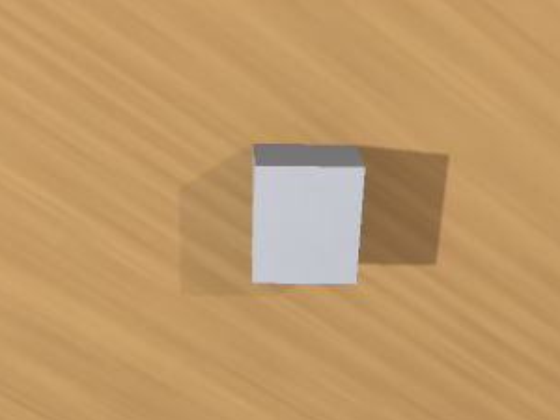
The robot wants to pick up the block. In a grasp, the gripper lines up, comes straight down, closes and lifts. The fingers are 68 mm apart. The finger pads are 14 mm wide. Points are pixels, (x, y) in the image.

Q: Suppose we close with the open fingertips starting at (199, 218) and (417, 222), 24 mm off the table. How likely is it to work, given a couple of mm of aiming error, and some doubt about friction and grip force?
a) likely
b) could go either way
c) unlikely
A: b
